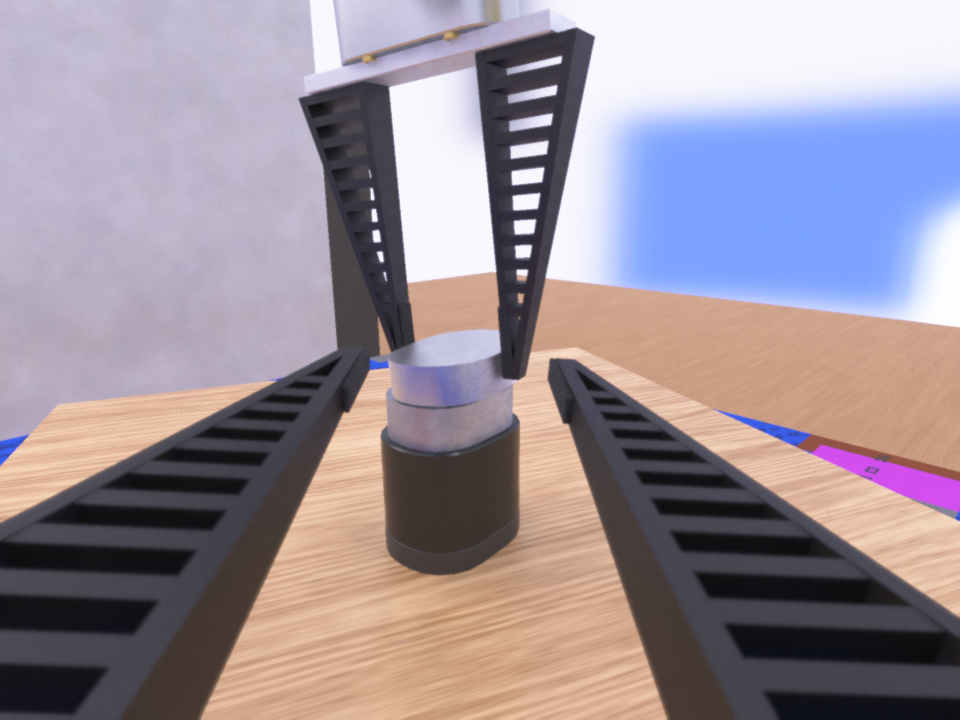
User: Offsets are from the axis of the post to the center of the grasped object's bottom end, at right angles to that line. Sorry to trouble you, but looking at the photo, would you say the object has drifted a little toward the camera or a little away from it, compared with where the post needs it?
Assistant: toward
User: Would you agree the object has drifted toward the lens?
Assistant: Yes
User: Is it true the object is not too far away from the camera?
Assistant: Yes
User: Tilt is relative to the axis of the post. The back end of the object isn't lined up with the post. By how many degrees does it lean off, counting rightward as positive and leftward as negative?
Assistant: -4°
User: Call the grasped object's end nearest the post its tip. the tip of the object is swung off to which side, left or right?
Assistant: right
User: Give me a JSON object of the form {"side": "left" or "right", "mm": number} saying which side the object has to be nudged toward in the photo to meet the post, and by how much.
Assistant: {"side": "left", "mm": 4.0}
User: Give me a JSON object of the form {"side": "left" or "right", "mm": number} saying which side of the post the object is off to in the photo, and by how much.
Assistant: {"side": "right", "mm": 4.0}
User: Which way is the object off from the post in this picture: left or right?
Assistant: right
